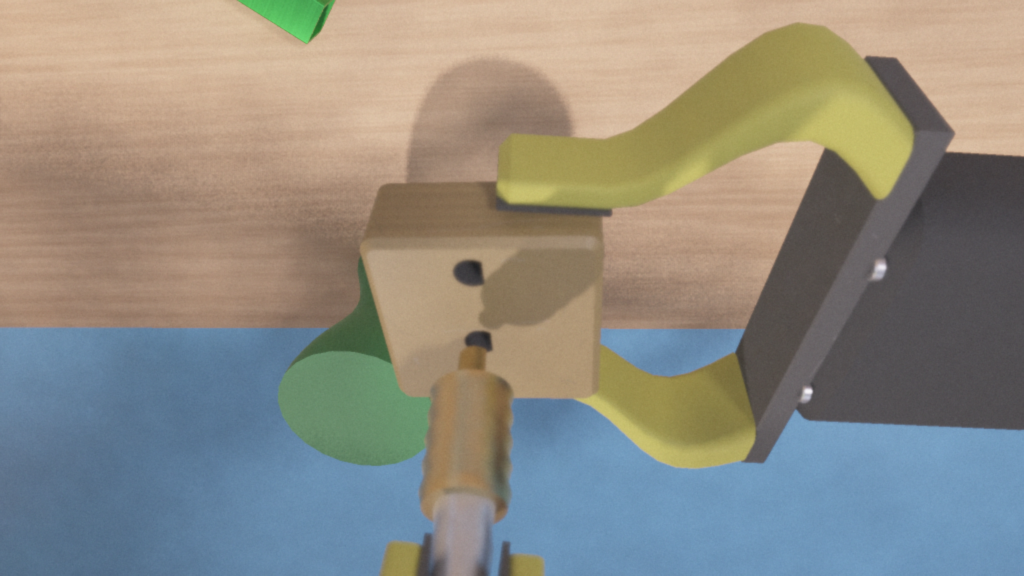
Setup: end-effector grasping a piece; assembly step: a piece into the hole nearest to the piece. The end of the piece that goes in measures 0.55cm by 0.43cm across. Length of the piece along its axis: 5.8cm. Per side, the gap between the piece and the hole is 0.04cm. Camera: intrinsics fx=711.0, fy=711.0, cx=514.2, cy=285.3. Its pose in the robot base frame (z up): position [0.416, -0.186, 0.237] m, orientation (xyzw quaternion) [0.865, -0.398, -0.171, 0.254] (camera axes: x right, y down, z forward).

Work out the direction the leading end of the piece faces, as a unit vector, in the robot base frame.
[0.10, 0.18, -0.98]
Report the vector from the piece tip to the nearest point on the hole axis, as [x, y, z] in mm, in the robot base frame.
[-1.4, -1.9, -0.4]
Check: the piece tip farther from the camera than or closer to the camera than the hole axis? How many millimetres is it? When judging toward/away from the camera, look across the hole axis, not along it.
2 mm closer
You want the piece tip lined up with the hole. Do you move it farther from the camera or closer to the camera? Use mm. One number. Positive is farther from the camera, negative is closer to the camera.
2
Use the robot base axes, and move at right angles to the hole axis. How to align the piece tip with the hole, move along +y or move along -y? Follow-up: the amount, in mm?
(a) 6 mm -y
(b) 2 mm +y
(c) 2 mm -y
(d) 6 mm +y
c
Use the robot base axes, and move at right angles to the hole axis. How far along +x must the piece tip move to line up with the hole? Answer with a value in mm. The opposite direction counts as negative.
-1
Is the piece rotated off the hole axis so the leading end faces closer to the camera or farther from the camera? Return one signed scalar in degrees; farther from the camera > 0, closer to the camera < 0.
-1.3
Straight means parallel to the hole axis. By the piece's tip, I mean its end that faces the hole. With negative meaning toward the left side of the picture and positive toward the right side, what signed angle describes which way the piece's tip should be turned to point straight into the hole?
+2.5°
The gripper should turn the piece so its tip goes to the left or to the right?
So the tip goes to the right.
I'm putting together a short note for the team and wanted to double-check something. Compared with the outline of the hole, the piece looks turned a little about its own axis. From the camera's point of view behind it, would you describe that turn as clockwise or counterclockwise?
Clockwise
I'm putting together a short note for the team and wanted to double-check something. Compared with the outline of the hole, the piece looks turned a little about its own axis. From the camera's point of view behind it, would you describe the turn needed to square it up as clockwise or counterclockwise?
Counterclockwise
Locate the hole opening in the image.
(481, 341)
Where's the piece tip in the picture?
(474, 355)
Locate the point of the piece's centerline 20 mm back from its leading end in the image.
(467, 458)
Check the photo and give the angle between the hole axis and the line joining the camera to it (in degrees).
49.7
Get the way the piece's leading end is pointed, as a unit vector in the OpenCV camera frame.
[0.02, -0.72, 0.69]
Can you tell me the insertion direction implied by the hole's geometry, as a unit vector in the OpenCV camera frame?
[0.06, -0.70, 0.71]
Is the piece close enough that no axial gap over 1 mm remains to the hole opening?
No
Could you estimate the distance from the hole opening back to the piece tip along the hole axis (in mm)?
5
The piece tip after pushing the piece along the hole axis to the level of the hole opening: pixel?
(477, 333)
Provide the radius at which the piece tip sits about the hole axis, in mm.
2
